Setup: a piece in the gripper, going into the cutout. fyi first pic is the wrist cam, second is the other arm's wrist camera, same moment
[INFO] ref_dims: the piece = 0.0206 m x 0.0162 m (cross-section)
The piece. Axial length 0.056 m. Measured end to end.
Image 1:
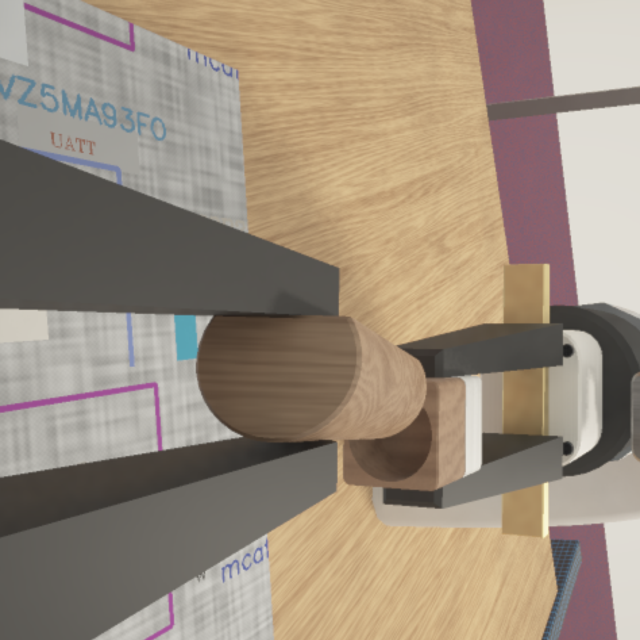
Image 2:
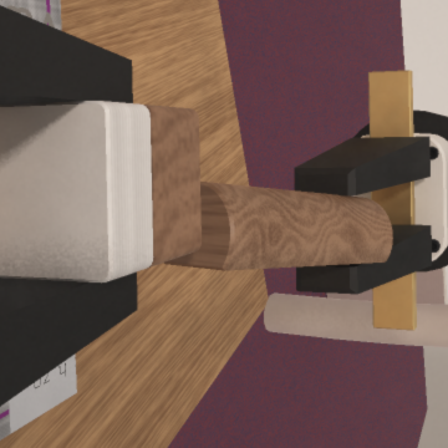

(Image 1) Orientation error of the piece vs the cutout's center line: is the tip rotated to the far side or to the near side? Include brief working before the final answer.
Tip at (376, 388)
50 mm back along its center line: (294, 364)
If it were straight, that would be at (175, 414)
The difference has a component of 107.1 px to the near side
At about 6.15 px/mm, that's 107.1 / 6.15 = 17.4 mm
Its tail end leans asin(17.4 / 50) = 20° that way, so its tip points to the far side
Answer: far side
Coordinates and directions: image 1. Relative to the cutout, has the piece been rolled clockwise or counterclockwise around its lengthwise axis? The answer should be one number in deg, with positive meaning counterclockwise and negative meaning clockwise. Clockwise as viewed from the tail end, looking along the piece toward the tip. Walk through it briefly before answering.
Across its tip, its midline runs from (374, 425) to (378, 351)
Matched to the cutout, that would run from (374, 425) to (378, 351)
So it's rolled about 0°
Answer: 0
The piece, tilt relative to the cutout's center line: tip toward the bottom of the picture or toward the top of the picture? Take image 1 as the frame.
down
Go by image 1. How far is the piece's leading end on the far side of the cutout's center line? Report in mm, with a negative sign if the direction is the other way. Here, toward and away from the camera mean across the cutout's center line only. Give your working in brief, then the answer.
Image 1: tip at (376, 388), cutout at (389, 434)
Image 2: tip at (193, 235), cutout at (138, 180)
Let g be the gap along the axis, d the offset away from image 1's camera, and s the offset downward in image 1
s ≈ -10.2 mm
In image 1 it looks 0.4 mm out along the axis: 0.52 g + 0.85 d + 0.05 s = 0.4
In image 2 it looks 8.6 mm out along the axis: 0.57 g - 0.79 d + 0.24 s = 8.6
Solving: g = 11.3 mm, d = -5.8 mm
Answer: -5.8
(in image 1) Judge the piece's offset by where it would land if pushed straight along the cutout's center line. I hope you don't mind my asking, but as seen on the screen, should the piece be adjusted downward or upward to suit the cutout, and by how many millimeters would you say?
Downward, 10.2 mm
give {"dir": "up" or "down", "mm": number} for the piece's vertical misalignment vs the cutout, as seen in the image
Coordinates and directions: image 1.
{"dir": "up", "mm": 10.2}
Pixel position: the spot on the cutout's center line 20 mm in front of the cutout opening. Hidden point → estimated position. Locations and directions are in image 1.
(335, 448)
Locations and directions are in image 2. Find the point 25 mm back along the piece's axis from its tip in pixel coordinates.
(281, 236)
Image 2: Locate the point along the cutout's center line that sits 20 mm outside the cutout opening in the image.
(197, 173)
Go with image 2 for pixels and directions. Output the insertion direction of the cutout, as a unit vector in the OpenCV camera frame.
[-0.27, 0.02, -0.96]
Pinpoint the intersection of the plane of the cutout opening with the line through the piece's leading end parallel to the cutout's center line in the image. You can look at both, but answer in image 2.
(159, 245)
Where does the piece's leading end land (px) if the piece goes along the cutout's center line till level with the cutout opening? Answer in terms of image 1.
(404, 384)
